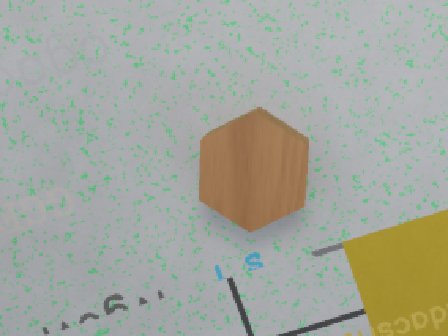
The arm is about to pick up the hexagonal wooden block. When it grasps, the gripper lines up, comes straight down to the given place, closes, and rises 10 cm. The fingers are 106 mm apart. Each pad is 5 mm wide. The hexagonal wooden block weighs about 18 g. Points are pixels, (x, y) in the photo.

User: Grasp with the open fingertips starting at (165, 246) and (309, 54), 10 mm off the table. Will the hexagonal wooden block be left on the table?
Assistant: No
